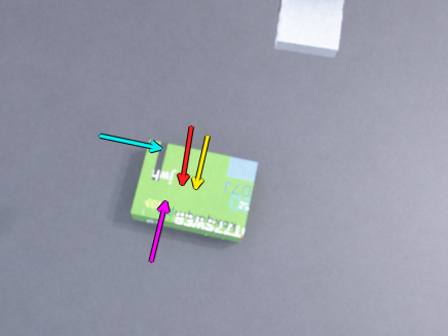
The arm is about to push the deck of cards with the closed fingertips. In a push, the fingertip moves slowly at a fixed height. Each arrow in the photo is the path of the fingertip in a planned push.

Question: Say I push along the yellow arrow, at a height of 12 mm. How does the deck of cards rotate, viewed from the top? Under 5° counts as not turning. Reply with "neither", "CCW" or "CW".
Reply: neither

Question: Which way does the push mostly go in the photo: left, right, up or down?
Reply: down

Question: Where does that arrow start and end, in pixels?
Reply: From [207, 136] to [195, 187]
